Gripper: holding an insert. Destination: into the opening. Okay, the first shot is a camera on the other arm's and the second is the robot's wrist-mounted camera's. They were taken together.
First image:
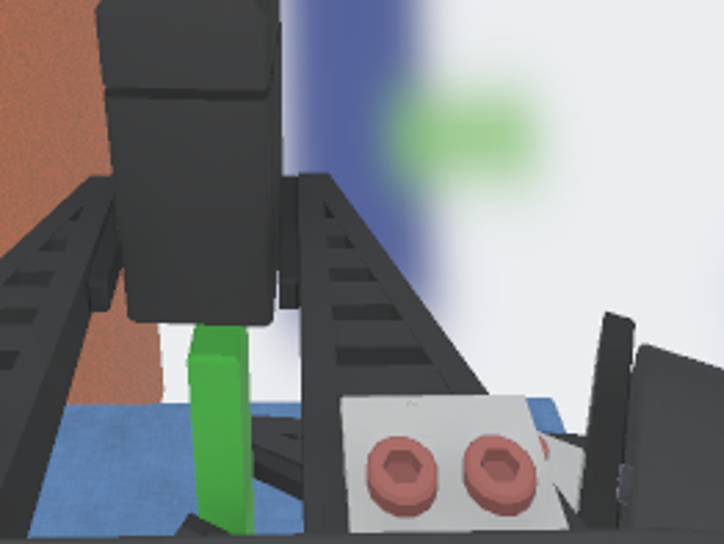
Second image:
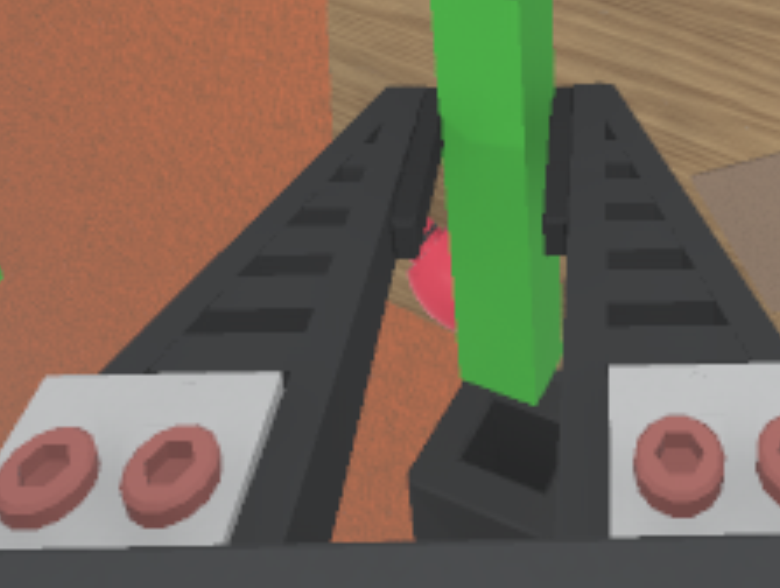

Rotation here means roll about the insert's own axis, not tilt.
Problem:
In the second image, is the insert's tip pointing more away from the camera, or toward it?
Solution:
away

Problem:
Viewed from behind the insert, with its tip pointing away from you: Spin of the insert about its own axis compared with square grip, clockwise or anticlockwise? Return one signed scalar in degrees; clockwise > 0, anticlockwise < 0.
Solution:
23

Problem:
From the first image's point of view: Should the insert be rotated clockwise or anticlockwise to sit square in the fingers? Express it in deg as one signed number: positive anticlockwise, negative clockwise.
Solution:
-23
